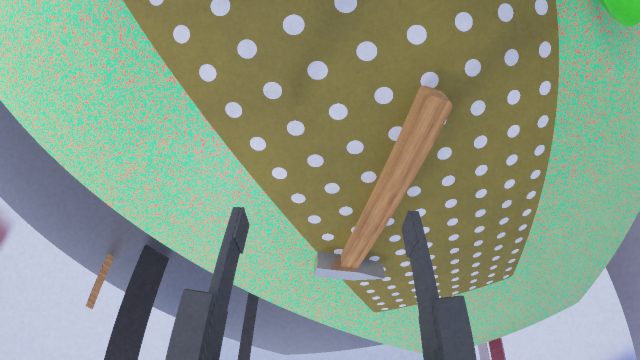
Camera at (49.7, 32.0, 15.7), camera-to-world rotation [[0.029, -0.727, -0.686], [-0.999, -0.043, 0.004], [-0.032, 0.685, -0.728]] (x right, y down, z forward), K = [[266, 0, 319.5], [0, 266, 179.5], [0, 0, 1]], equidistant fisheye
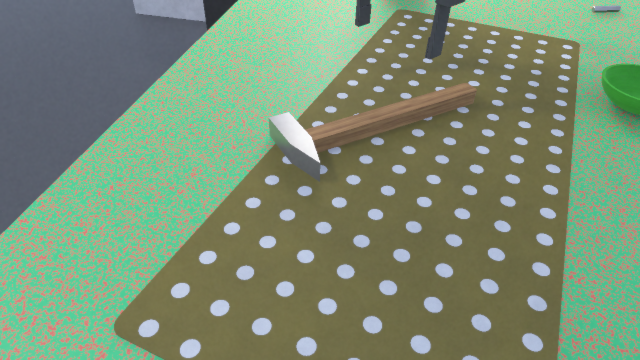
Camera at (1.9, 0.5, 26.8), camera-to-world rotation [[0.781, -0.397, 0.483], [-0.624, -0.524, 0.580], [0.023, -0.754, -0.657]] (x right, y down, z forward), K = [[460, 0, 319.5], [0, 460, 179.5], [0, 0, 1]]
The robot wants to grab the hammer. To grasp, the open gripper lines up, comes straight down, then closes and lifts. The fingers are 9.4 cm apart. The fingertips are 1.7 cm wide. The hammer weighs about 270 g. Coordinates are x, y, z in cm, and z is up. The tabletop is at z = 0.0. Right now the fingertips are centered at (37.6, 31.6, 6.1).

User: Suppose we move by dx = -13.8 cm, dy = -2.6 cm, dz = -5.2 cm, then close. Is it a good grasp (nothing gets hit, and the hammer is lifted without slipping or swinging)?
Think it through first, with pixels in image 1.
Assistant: Open fingertips: (302, 258) and (385, 259)
Their height above the table: 0.9 cm
Way in: clear.
The fingers overlap it by 1.2 cm from their tips.
Width at the pads: 5.0 cm
Once gripped, the pads press on it about 10° from head-on.
Weight: about 270 g
Center of mass: (348, 260), 1.1 cm horizontally from the middle of where it's gripped
The pads can hold that.
Answer: Yes.

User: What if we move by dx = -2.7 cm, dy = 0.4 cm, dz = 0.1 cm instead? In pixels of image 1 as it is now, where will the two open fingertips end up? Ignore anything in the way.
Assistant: (247, 241) and (387, 245)

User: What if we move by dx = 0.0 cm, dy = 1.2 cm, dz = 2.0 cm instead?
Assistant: (219, 241) and (388, 247)
